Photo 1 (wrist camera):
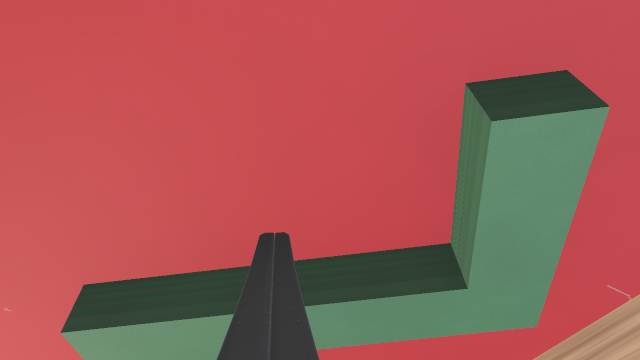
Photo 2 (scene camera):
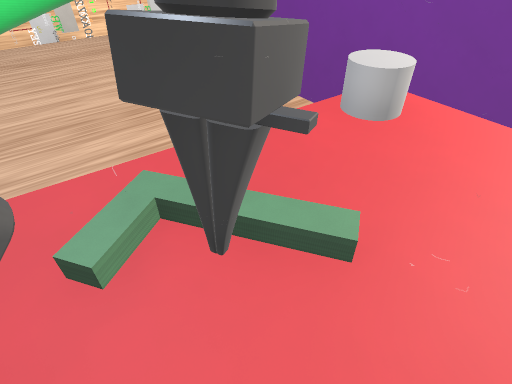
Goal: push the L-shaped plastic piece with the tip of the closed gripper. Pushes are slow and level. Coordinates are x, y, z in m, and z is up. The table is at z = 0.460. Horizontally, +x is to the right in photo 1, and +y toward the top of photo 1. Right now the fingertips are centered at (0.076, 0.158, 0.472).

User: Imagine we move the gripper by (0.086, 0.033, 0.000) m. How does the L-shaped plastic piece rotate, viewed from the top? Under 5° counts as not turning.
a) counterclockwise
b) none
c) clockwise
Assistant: c
